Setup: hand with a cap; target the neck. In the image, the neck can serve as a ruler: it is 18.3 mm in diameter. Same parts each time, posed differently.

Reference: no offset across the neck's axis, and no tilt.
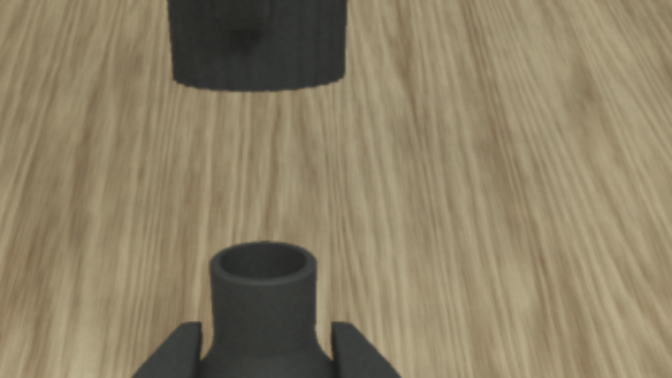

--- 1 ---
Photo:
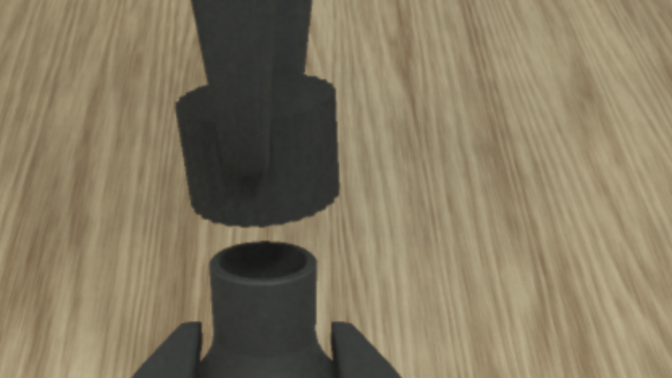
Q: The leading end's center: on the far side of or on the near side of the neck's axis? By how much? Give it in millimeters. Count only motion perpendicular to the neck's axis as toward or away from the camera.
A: 6.9 mm to the far side
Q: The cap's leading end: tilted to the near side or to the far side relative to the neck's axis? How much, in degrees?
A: 5° to the far side
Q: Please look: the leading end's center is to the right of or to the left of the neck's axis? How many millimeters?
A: 0.6 mm right
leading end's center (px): [265, 194]

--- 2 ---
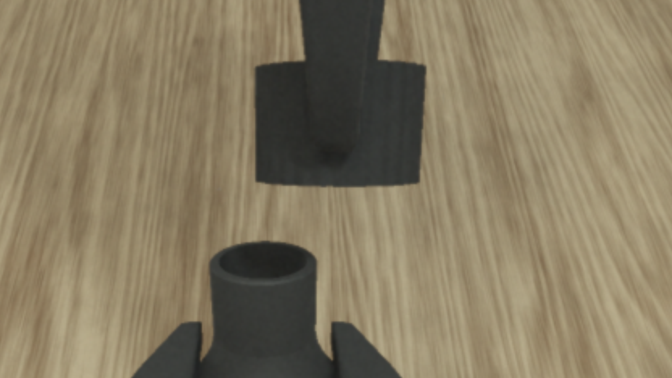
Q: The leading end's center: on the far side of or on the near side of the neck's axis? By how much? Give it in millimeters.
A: 1.8 mm to the near side
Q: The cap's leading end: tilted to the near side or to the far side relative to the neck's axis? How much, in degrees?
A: 14° to the near side
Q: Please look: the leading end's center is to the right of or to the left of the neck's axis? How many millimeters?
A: 11.8 mm right
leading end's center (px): [336, 181]

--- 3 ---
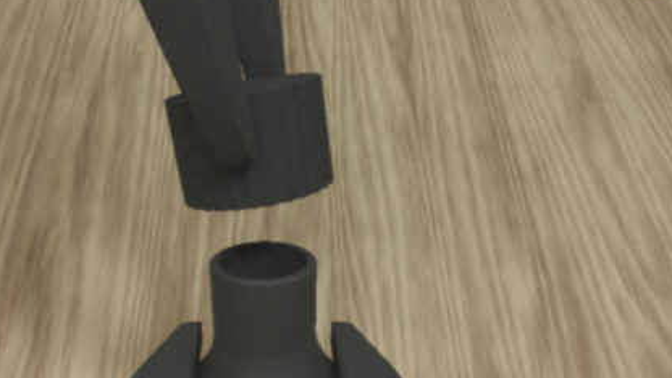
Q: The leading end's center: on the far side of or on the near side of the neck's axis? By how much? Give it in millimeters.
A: 6.2 mm to the far side
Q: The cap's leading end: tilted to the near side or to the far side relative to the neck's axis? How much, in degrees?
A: 5° to the near side
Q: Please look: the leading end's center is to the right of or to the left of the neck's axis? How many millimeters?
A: 0.5 mm left
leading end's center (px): [258, 189]

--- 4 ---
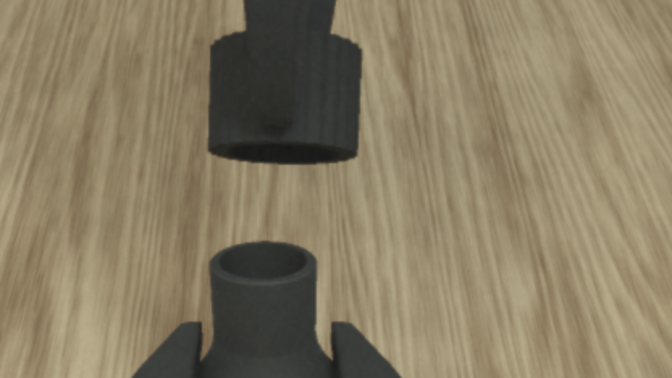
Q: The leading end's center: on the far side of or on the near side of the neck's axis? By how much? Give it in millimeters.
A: 9.7 mm to the far side
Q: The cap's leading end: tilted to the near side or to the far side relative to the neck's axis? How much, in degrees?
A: 24° to the near side
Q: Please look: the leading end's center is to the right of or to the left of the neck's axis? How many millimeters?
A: 3.6 mm right
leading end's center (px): [282, 154]

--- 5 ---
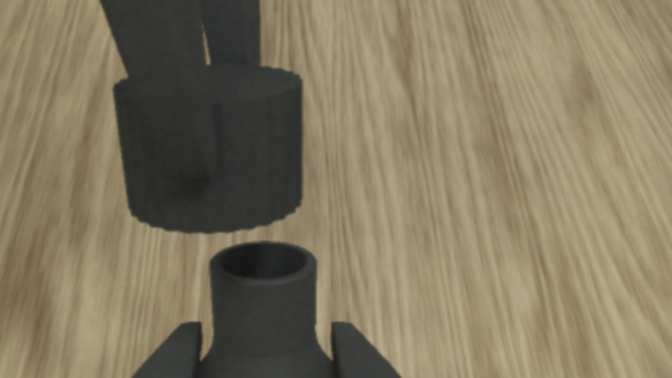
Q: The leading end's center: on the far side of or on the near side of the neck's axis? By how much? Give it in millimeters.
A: 10.2 mm to the near side
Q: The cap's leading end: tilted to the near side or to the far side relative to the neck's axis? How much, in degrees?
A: 2° to the far side
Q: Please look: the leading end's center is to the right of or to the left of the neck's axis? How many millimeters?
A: 7.1 mm left
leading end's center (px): [215, 200]

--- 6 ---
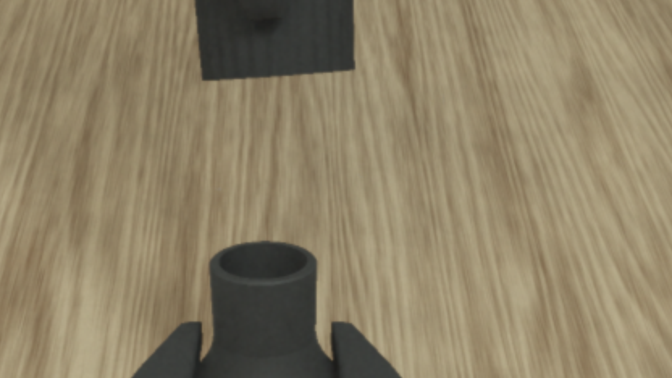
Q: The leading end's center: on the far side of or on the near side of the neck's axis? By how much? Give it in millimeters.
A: 13.7 mm to the far side
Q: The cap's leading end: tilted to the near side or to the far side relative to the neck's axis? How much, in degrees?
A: 9° to the near side
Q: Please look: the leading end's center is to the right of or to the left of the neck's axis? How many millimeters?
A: 3.0 mm right
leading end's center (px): [278, 75]

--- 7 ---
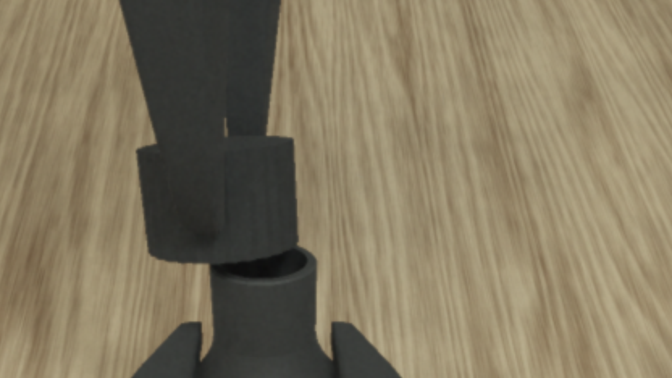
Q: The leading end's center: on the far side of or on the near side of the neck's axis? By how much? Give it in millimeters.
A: 2.0 mm to the far side
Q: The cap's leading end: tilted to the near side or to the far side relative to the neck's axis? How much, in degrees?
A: 9° to the near side
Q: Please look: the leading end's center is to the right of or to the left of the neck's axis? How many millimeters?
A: 6.6 mm left
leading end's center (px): [223, 245]
